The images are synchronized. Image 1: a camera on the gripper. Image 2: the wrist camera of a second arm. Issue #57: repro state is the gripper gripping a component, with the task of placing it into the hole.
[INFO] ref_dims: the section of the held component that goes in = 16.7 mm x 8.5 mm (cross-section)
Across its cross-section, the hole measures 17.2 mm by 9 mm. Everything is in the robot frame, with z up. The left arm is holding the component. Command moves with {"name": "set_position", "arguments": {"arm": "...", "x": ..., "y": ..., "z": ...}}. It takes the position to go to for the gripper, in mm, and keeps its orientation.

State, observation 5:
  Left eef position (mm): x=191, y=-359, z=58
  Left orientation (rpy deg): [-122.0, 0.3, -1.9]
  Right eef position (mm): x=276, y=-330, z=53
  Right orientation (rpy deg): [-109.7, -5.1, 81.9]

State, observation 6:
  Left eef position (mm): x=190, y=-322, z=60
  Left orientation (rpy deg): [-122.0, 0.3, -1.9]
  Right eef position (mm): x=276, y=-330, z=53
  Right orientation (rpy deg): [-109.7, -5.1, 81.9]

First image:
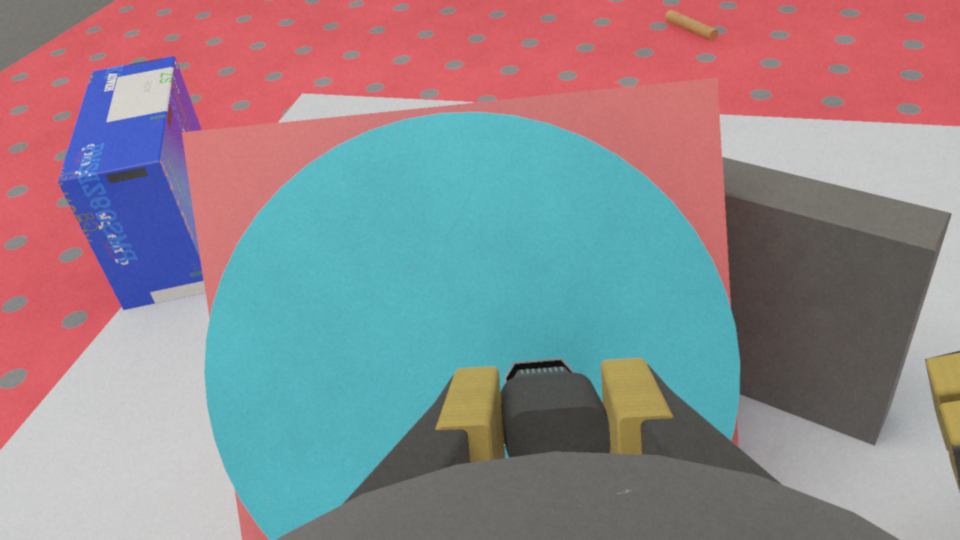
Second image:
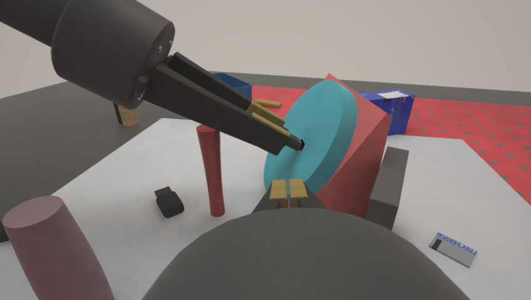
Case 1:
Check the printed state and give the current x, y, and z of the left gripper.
x=190, y=-322, z=60
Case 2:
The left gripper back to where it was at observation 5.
{"name": "set_position", "arguments": {"arm": "left", "x": 191, "y": -359, "z": 58}}
